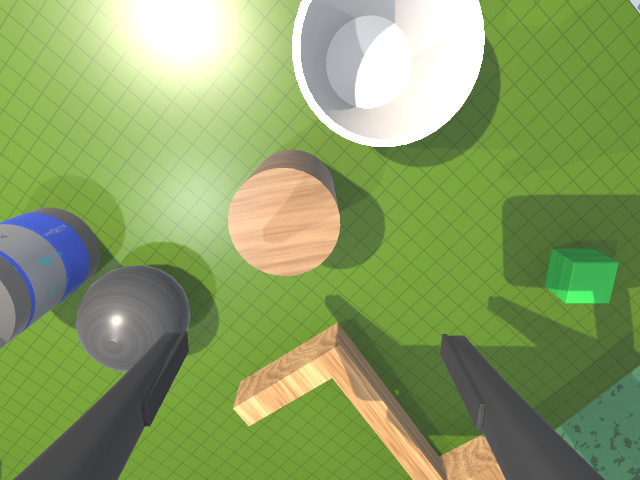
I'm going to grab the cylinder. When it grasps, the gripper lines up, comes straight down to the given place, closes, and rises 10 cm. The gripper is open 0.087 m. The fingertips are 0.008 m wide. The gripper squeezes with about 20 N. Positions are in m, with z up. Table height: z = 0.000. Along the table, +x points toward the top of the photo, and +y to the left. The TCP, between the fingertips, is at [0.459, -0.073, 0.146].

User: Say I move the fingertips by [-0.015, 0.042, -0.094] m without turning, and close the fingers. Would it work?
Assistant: No.

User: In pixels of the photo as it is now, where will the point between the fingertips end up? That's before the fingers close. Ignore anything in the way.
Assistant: [241, 275]
